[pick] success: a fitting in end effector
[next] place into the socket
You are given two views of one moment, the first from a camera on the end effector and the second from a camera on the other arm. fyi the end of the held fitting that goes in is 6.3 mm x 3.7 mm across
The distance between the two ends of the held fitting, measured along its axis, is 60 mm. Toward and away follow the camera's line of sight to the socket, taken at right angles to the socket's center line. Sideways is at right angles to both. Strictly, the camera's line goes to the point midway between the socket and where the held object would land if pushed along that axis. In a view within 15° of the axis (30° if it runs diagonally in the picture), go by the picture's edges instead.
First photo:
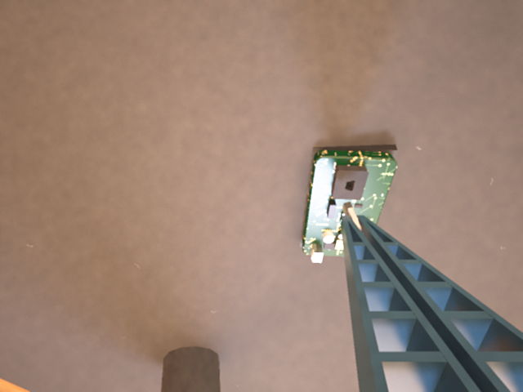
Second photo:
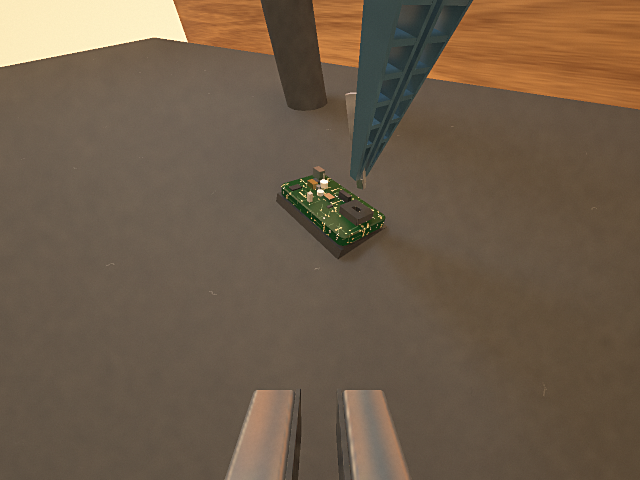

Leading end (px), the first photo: (345, 205)
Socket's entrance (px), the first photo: (349, 185)
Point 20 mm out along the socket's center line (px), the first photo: (357, 207)
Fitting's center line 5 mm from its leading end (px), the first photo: (348, 212)
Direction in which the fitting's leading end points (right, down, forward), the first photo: [-0.09, -0.75, 0.66]
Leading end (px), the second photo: (361, 187)
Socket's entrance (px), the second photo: (356, 208)
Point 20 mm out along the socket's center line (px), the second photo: (362, 184)
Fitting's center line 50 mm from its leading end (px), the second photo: (354, 111)
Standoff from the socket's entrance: 14.6 mm
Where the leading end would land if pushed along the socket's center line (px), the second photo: (357, 204)
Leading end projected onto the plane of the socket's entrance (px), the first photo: (341, 190)
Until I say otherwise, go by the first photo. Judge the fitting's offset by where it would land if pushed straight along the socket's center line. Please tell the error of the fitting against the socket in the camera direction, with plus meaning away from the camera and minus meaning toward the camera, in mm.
+1.1 mm
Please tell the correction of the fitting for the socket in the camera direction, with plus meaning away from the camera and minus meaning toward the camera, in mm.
-1.1 mm
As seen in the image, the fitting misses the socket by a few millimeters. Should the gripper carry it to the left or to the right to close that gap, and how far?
To the right, 5.3 mm
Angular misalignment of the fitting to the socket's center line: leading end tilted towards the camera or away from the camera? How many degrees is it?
Towards, 16°
